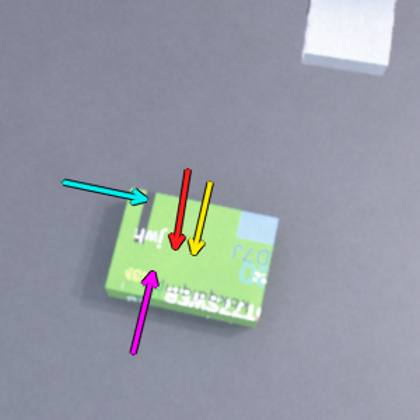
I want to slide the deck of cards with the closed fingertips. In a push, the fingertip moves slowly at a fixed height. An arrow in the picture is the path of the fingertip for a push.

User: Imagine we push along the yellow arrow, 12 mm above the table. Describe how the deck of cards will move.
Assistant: It slides along with almost no turn.
